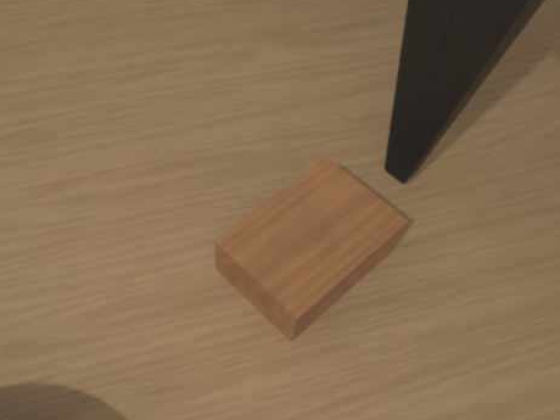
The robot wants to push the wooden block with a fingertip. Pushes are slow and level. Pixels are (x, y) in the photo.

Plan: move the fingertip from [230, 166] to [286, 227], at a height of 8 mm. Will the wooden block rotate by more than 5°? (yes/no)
no
